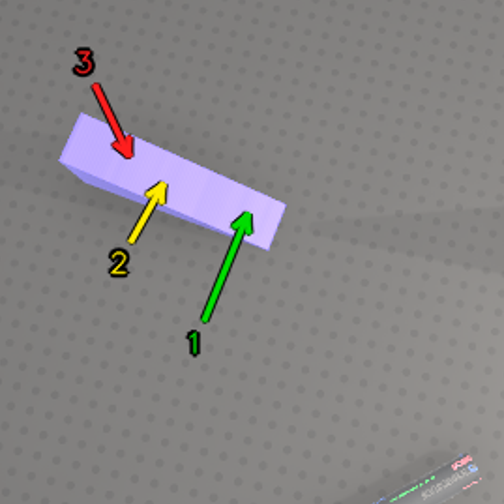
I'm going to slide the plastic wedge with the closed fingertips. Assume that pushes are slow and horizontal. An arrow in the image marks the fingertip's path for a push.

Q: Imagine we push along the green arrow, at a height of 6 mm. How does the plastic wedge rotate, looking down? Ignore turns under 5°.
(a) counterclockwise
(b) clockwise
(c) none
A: a
